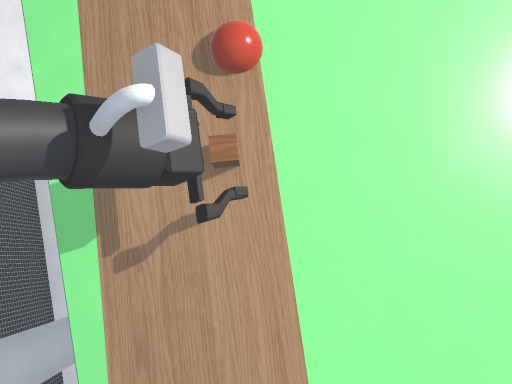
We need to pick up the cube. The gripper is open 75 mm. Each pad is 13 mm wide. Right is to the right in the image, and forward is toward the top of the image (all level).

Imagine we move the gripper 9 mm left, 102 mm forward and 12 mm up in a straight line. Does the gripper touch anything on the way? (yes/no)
no
